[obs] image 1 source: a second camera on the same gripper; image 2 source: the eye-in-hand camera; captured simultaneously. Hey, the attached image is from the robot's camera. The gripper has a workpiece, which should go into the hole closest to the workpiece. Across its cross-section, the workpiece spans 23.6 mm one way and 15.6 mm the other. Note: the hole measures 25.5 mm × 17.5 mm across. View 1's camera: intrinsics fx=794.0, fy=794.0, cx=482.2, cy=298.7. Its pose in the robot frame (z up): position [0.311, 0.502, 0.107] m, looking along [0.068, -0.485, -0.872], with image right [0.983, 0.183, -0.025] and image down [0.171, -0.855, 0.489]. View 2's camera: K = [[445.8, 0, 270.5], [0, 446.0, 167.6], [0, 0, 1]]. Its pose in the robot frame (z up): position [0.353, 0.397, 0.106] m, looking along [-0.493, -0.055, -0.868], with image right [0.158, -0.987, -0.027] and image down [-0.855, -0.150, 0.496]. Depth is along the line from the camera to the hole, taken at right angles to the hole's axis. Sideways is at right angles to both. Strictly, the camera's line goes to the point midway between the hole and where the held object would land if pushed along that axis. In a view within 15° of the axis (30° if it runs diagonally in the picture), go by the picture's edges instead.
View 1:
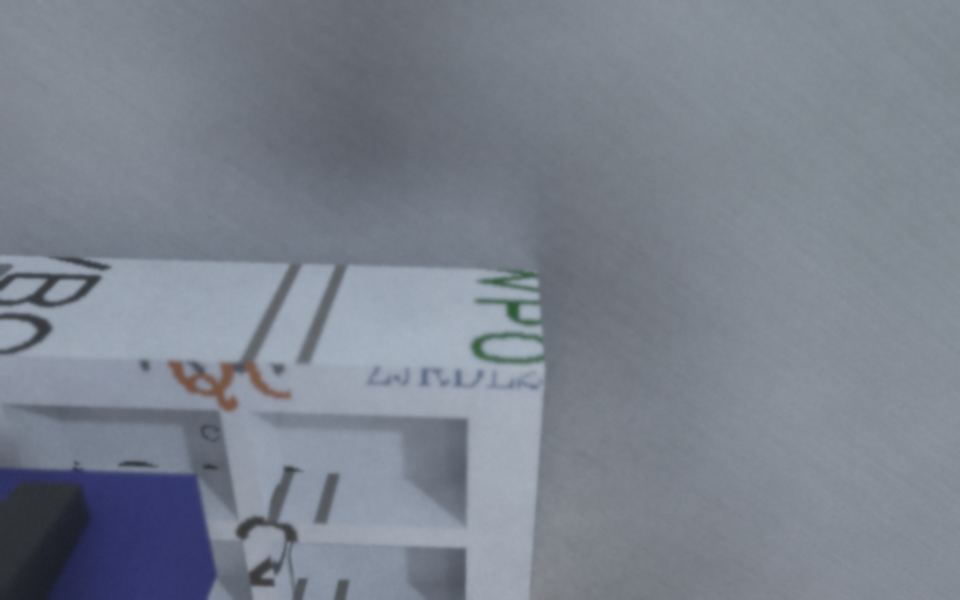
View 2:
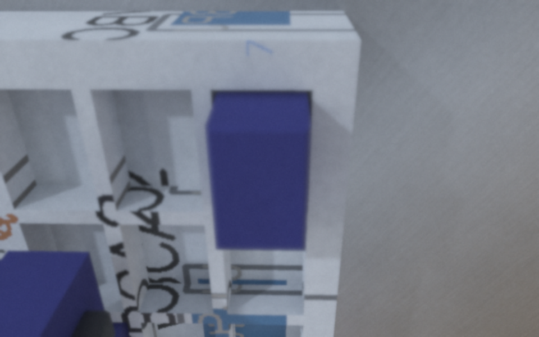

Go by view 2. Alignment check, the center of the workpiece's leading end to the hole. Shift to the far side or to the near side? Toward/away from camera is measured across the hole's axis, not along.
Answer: far side
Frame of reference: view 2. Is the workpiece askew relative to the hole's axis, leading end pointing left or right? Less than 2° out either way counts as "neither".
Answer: neither
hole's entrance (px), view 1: (125, 465)
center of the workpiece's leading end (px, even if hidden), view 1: (106, 518)
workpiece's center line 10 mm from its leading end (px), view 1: (64, 589)
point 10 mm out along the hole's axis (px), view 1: (87, 525)
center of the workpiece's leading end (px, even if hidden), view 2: (64, 293)
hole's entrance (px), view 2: (74, 270)
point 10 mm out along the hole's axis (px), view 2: (54, 305)
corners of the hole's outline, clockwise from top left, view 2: (18, 223), (103, 224), (124, 312), (50, 311)
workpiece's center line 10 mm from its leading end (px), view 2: (41, 333)
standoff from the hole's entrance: 0.76 cm
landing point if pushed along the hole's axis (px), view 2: (79, 267)
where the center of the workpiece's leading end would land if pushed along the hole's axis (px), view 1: (133, 473)
